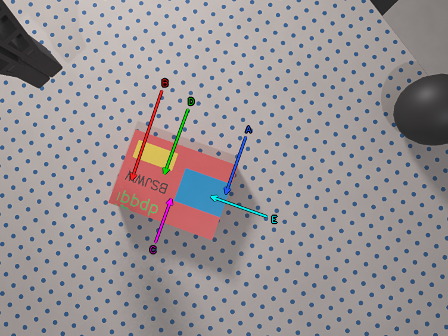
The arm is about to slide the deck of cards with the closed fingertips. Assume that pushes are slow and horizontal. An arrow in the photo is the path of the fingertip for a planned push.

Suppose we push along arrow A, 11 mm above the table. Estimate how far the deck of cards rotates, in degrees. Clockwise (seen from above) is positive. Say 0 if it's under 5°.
28
